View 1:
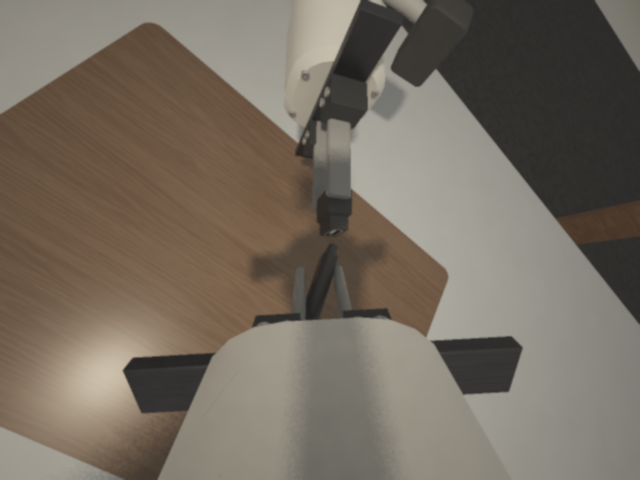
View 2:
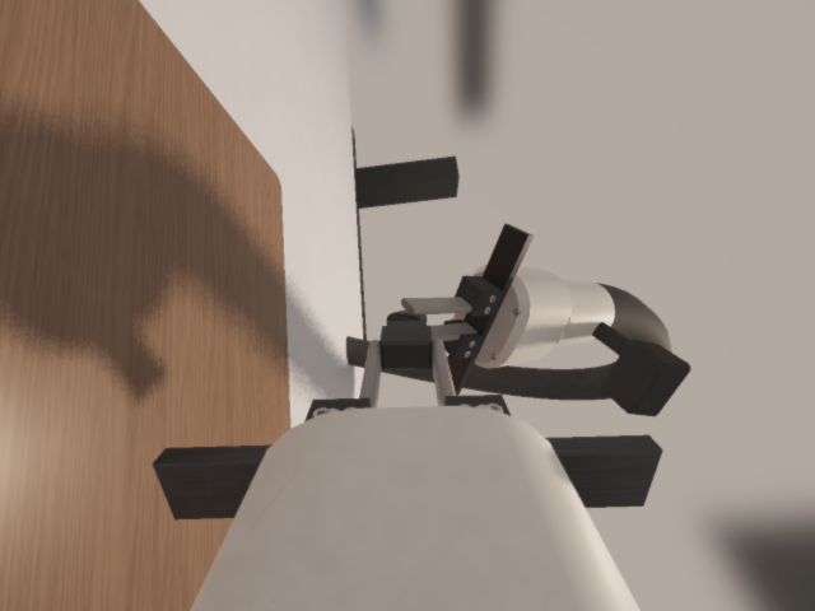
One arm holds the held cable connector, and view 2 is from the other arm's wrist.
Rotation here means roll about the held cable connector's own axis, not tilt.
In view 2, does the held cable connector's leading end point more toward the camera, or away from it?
Toward
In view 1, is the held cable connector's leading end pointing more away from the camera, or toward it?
Away
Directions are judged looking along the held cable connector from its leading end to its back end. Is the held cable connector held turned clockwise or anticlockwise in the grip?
Anticlockwise
